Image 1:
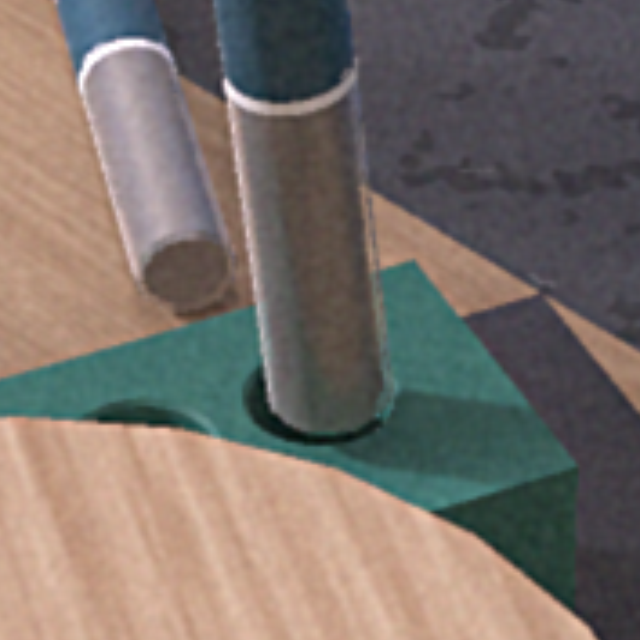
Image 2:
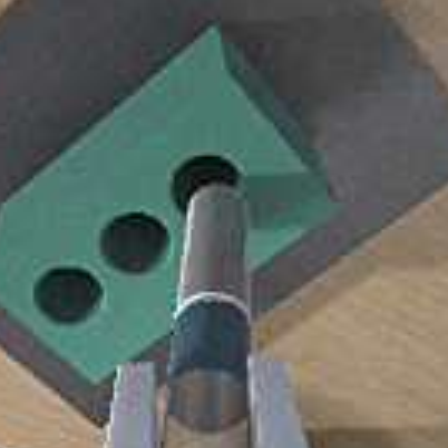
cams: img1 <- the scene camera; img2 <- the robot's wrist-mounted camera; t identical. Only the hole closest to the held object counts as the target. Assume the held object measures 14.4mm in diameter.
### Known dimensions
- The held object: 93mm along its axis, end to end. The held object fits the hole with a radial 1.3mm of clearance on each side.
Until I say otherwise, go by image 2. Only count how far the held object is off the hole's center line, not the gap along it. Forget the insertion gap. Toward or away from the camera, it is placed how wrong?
Too far away from the camera

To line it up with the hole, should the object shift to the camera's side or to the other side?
the camera's side

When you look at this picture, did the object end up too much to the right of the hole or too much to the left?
right

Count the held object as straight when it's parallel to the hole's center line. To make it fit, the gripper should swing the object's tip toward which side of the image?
Left

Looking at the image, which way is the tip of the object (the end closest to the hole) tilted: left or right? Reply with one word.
right

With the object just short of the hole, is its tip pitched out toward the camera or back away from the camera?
Out toward the camera
